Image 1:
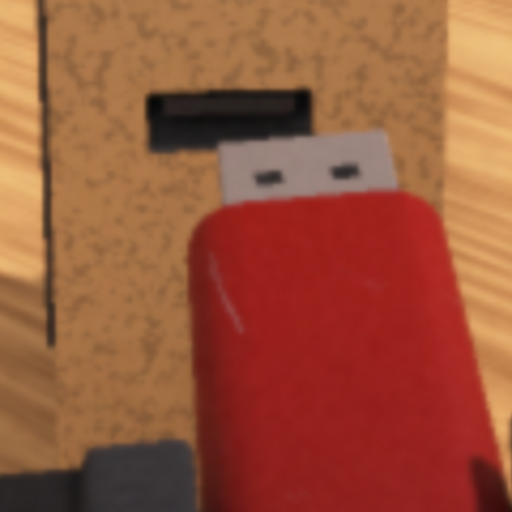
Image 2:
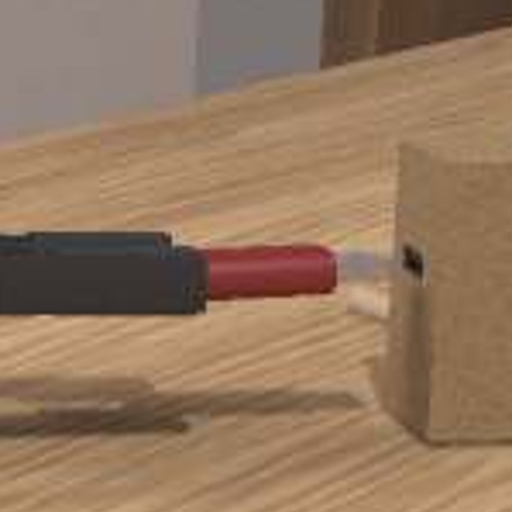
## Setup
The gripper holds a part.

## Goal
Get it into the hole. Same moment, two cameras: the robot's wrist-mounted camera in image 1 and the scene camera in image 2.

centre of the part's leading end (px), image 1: (303, 163)
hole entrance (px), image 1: (230, 120)
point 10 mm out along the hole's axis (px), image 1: (237, 181)
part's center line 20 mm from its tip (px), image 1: (326, 317)
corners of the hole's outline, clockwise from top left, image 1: (145, 92), (314, 88), (313, 149), (146, 153)
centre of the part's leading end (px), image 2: (382, 265)
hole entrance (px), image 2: (412, 262)
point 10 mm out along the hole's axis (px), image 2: (366, 262)
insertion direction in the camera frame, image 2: [0.97, -0.01, 0.23]
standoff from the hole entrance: 8.0 mm
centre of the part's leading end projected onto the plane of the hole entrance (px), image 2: (420, 265)
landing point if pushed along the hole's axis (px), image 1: (294, 114)
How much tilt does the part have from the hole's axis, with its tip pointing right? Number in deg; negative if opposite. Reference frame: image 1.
1
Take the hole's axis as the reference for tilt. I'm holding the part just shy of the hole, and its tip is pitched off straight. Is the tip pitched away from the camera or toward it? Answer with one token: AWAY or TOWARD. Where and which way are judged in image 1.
TOWARD
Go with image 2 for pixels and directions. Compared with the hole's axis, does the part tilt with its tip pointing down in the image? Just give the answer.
no
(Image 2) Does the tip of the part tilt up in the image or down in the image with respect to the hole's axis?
up
